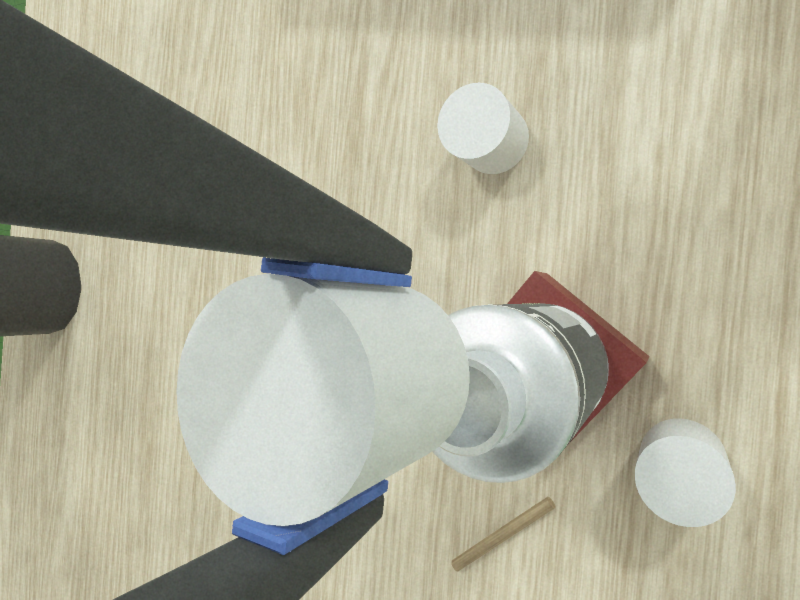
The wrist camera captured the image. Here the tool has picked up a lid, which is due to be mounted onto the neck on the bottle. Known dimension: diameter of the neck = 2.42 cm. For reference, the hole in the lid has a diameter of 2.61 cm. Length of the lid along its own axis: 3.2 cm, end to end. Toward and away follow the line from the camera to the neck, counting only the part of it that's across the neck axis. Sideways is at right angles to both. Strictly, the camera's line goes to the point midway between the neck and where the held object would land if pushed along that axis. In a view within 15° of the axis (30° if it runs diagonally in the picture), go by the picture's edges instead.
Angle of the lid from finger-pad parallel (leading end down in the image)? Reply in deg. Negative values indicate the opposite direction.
0
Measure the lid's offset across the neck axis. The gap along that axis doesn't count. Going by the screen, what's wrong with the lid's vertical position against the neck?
It's high
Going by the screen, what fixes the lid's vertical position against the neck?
Bring it lower
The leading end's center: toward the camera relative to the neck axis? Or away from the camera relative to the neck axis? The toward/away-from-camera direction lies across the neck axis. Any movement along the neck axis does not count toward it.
toward
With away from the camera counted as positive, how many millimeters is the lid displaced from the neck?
-6.5 mm
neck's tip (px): [461, 405]
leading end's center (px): [386, 372]
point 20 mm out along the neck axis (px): [428, 422]
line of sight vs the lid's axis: 28°
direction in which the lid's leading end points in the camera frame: [0.45, 0.04, 0.89]
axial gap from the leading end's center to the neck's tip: 42.7 mm
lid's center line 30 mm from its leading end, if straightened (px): [276, 400]
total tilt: 1°
